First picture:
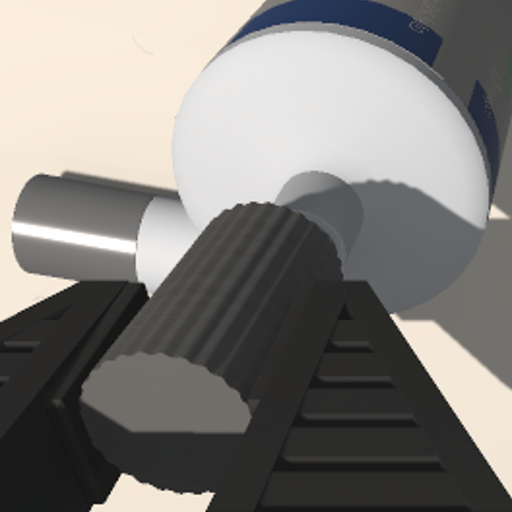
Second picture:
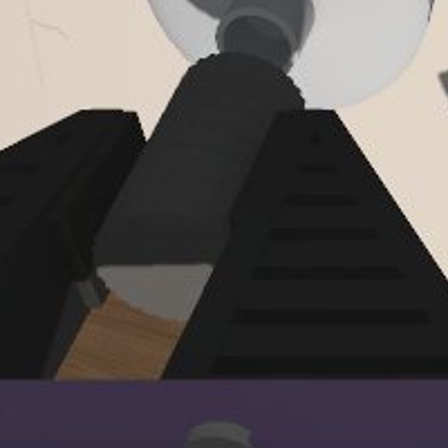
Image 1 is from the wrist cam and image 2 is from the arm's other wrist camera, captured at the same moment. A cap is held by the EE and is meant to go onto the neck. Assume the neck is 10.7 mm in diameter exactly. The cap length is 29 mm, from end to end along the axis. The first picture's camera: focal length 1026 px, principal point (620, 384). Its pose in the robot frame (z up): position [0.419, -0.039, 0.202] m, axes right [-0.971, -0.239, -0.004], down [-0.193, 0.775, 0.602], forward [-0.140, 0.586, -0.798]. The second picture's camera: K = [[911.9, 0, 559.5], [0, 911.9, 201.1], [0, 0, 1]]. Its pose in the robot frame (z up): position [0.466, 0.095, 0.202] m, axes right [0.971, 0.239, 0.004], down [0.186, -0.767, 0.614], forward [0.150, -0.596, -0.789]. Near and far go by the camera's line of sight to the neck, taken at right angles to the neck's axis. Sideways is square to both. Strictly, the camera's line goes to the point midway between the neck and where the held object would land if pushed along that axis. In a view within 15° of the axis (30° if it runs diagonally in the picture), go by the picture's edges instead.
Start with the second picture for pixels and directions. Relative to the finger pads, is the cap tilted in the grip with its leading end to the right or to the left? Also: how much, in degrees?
1° left

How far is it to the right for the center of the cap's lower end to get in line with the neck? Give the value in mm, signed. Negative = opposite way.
-1.9

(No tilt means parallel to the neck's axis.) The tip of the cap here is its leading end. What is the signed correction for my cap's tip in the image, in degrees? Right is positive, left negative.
2°

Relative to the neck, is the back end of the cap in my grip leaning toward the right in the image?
Yes

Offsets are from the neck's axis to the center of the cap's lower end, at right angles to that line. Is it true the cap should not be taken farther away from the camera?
Yes

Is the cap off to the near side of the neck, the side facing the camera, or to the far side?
far

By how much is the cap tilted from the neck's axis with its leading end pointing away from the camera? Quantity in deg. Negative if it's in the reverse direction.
-1

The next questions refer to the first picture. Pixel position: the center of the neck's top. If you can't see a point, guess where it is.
(300, 250)

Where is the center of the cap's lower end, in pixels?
(272, 266)

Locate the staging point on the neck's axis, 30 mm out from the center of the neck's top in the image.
(221, 406)

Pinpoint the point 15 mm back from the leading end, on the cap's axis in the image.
(226, 339)

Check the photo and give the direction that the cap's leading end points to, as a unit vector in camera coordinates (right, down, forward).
[0.03, -0.57, 0.82]

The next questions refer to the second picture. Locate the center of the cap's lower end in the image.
(243, 105)

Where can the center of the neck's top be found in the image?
(256, 45)

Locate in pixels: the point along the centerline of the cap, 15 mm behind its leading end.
(211, 180)

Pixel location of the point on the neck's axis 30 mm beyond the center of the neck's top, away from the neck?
(182, 183)

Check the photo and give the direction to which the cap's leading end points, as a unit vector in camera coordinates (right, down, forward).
[-0.03, -0.64, 0.77]

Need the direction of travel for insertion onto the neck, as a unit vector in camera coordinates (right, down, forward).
[0.00, -0.61, 0.79]

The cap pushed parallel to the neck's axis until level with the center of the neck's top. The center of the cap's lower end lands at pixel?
(262, 68)

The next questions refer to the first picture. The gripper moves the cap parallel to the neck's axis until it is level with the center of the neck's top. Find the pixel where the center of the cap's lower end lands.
(294, 225)

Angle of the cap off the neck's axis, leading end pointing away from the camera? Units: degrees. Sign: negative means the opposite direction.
1
